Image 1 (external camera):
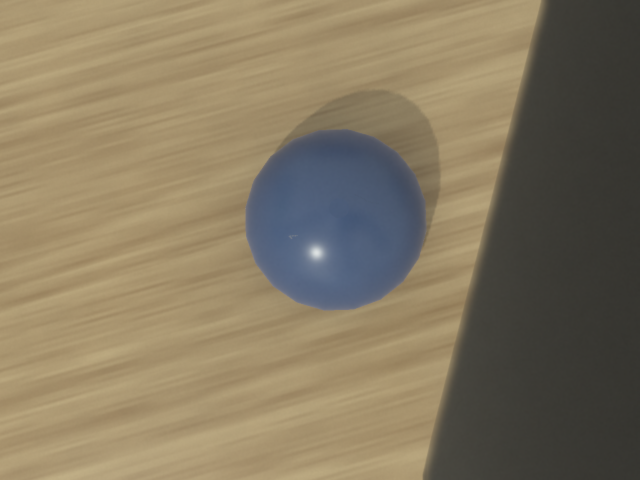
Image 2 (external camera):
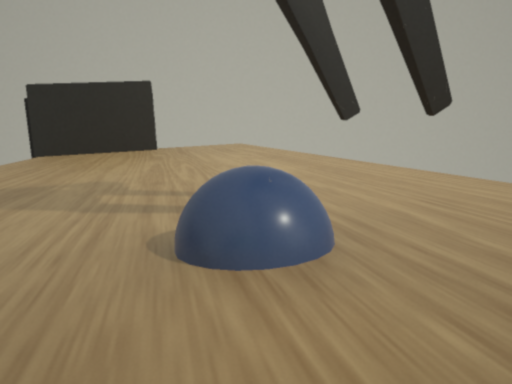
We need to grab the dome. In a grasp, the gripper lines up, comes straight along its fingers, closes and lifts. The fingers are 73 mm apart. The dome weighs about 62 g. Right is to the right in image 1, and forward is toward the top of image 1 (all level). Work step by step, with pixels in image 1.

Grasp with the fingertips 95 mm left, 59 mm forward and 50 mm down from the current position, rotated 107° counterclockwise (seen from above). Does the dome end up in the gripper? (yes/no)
Open fingertips: [203, 200] and [327, 339]
Their height above the table: 8 mm
Way in: clear.
The fingers overlap it by 9 mm from their tips.
They only catch its edge, so the first finger pushes it aside.
Answer: no
